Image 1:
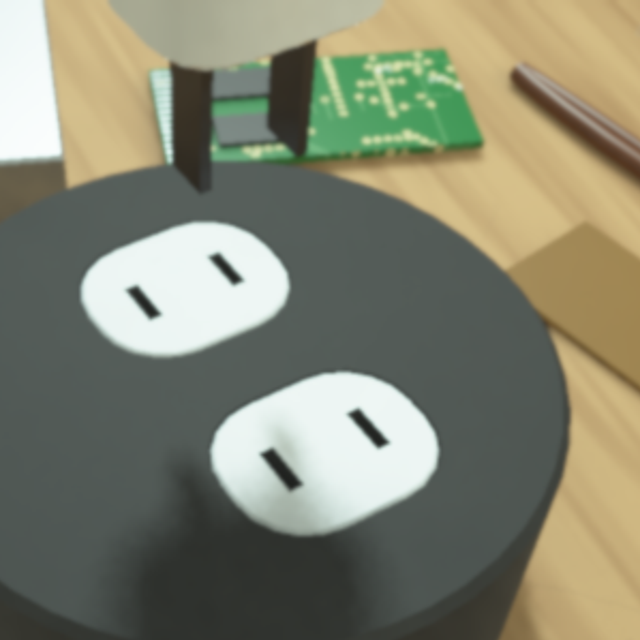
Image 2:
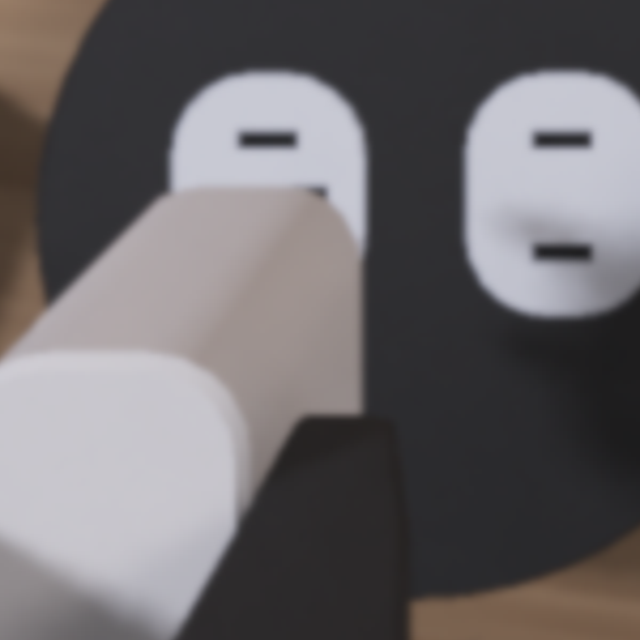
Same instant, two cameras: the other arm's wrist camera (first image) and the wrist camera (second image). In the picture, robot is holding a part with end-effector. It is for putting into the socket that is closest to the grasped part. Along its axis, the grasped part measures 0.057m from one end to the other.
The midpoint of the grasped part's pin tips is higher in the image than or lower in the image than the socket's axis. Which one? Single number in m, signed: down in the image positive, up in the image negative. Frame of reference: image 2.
-0.0017
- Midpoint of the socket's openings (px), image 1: (185, 285)
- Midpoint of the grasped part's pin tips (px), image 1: (239, 161)
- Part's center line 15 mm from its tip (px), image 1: (244, 35)
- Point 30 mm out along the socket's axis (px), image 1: (184, 76)
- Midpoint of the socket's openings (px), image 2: (268, 196)
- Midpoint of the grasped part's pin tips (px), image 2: (298, 256)
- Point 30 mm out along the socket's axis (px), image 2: (187, 296)
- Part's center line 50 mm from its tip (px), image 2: (127, 506)
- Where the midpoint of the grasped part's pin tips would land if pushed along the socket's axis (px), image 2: (350, 180)
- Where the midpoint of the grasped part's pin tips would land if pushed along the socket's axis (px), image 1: (232, 322)
